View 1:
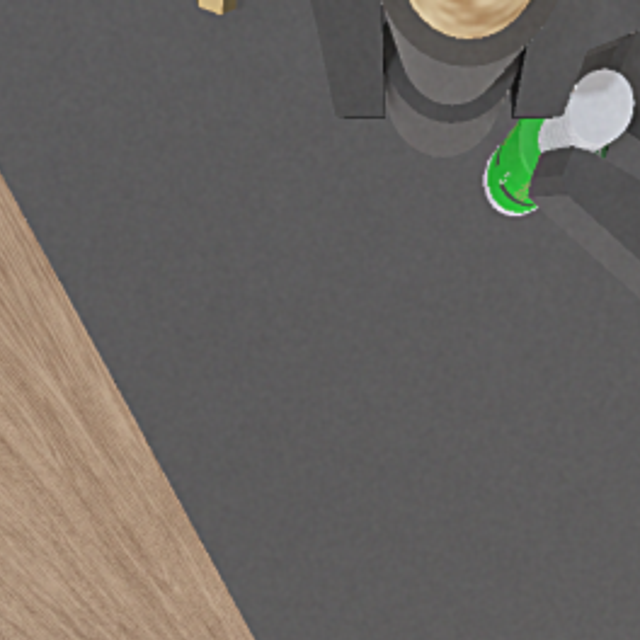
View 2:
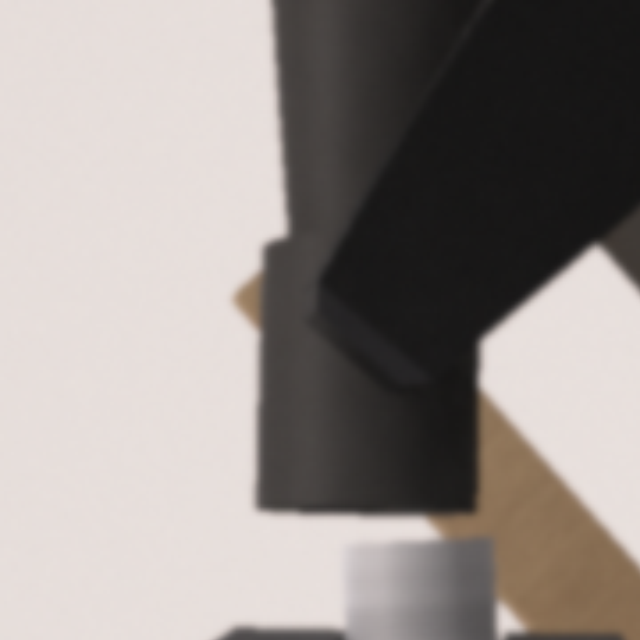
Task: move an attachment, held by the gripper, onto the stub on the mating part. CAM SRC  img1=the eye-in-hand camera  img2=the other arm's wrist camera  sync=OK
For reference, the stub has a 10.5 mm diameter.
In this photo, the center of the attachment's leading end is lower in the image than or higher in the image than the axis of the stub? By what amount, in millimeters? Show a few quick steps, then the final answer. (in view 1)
Leading end at (443, 92), stub at (601, 107)
Gap along the axis ≈ 2.8 mm
Pushed straight on, it lands at (442, 96)
Its miss has a component of 11.0 px toward the top of the picture
Scale that way ≈ 7.11 px/mm
Offset = 11.0 / 7.11 = 1.5 mm
Answer: higher, 1.5 mm

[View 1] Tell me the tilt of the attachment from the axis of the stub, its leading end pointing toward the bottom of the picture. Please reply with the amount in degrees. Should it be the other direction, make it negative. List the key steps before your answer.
Leading end at (443, 92)
30 mm back along its center line: (457, 20)
If it were straight, that would be at (456, 37)
The difference has a component of 18.0 px toward the top of the picture
At about 9.75 px/mm, that's 18.0 / 9.75 = 1.8 mm
Its tail end leans asin(1.8 / 30) = 3° that way, so its leading end points toward the bottom of the picture
Answer: +3
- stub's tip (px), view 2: (417, 540)
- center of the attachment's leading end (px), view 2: (366, 513)
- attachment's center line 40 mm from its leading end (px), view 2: (379, 41)
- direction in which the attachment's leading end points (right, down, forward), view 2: [-0.01, 1.00, -0.07]
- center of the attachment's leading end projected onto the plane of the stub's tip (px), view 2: (368, 546)

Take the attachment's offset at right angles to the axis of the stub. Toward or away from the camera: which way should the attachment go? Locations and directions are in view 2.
Toward the camera
